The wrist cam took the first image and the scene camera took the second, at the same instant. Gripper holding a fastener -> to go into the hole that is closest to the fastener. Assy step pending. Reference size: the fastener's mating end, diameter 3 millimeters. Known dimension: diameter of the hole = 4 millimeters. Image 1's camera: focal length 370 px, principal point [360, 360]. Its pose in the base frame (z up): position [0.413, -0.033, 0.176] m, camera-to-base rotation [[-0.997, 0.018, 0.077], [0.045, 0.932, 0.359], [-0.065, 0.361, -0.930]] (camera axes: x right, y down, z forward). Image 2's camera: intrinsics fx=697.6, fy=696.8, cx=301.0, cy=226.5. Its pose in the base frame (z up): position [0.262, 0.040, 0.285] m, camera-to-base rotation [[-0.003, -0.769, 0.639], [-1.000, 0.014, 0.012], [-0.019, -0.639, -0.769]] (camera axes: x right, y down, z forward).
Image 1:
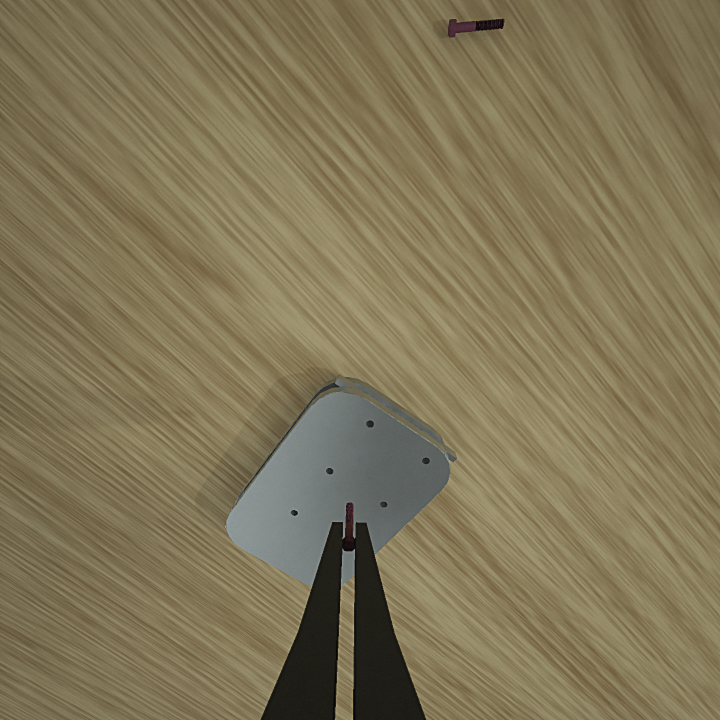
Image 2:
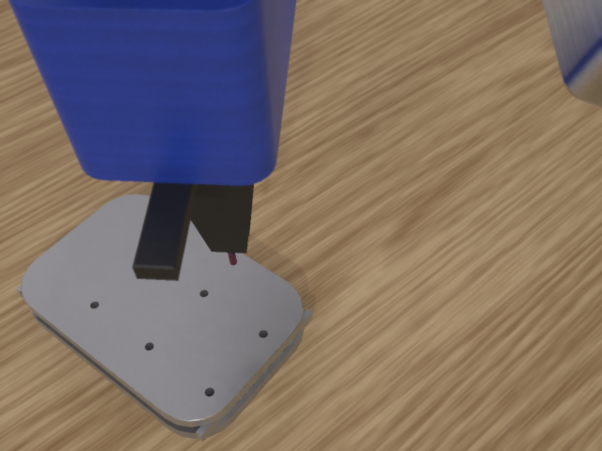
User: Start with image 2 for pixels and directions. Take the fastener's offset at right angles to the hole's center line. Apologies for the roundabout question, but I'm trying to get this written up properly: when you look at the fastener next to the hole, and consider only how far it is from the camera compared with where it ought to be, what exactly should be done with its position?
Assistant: Move it closer to the camera
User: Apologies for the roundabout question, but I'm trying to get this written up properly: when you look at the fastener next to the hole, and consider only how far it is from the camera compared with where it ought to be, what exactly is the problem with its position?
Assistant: It's too far from the camera
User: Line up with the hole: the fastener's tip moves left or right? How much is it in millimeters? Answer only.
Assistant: Right, 8.4 mm
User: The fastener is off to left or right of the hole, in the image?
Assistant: Left
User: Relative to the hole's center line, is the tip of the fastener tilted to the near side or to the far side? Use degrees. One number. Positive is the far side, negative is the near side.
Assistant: 4
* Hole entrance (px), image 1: [369, 424]
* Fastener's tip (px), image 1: [349, 505]
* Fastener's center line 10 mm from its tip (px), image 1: [349, 525]
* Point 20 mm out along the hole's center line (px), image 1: [368, 447]
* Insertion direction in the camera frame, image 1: [0.07, -0.36, 0.93]
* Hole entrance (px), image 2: [263, 334]
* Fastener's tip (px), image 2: [233, 262]
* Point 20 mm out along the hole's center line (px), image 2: [260, 309]
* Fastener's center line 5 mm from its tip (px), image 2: [232, 255]
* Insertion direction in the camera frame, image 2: [0.02, 0.64, 0.77]
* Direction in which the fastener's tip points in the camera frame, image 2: [0.03, 0.58, 0.81]
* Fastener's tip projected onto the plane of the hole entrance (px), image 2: [242, 321]
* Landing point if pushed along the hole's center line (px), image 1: [357, 440]
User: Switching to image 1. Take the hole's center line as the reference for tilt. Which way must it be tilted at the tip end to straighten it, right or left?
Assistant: right
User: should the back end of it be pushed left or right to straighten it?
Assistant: left
